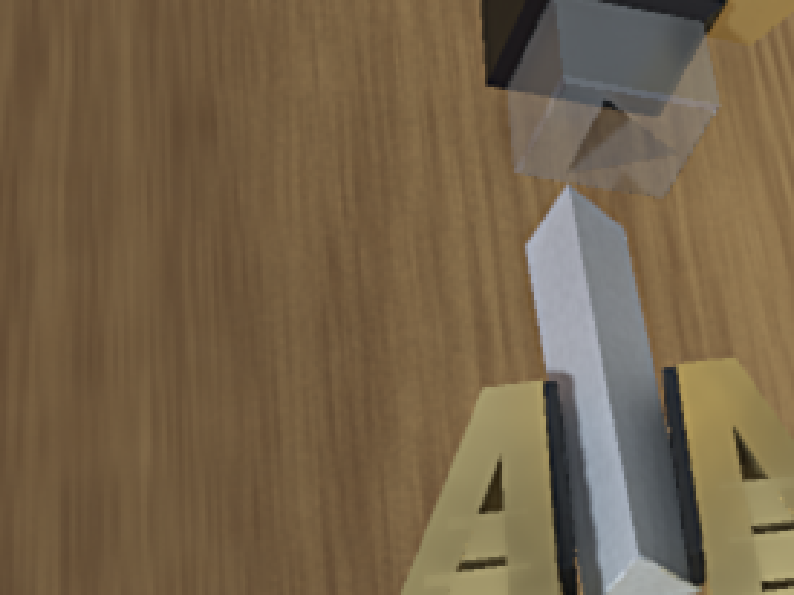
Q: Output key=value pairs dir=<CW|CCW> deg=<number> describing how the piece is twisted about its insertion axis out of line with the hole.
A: dir=CW deg=5
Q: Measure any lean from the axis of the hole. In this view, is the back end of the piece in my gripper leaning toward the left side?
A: No
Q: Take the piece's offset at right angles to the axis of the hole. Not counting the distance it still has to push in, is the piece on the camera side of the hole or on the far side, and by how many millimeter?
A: On the far side, 1.3 mm.
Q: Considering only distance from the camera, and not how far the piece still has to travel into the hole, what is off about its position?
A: It is too far from the camera
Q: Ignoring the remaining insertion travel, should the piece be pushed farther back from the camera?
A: No.
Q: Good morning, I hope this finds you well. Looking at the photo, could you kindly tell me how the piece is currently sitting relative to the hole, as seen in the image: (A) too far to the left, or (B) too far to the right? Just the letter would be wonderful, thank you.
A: A
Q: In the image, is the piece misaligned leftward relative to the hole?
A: Yes
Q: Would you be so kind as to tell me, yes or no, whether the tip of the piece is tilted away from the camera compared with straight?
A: No
